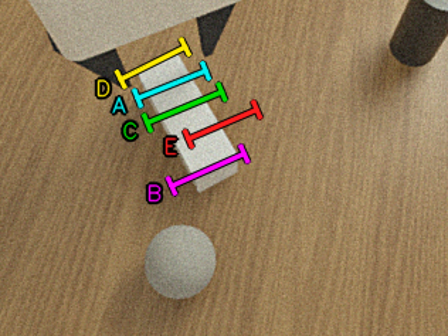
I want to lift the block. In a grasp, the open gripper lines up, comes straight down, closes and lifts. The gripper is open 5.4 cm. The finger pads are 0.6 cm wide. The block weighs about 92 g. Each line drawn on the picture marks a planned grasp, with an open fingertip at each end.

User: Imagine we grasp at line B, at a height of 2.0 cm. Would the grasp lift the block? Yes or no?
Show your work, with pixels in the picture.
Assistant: Open fingertips: (171, 186) and (244, 153)
Way in: clear.
The fingers overlap it by 1.5 cm from their tips.
Width at the pads: 3.1 cm
Once gripped, the pads press on it head-on.
Weight: about 92 g
Center of mass: (187, 121), 4.0 cm horizontally from the middle of where it's gripped
The pads can hold that.
Answer: Yes
